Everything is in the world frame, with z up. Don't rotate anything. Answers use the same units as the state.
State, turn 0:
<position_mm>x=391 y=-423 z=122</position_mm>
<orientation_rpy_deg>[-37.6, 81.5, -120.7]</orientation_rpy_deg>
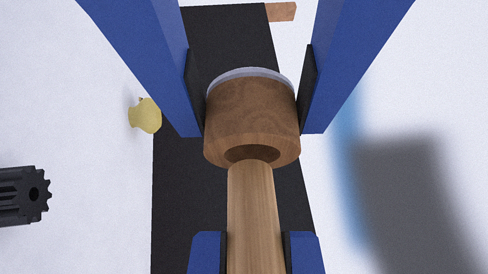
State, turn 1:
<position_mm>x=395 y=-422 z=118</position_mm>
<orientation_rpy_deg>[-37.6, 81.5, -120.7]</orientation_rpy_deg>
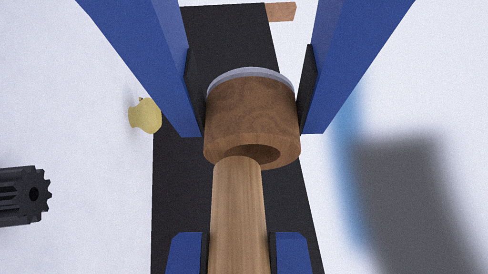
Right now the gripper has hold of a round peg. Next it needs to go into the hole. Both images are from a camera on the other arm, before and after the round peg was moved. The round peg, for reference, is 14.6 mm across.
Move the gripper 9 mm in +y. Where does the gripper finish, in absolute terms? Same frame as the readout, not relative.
x=395 y=-413 z=118

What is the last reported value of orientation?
[-37.6, 81.5, -120.7]

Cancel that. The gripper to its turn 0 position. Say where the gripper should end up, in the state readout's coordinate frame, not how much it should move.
x=391 y=-423 z=122
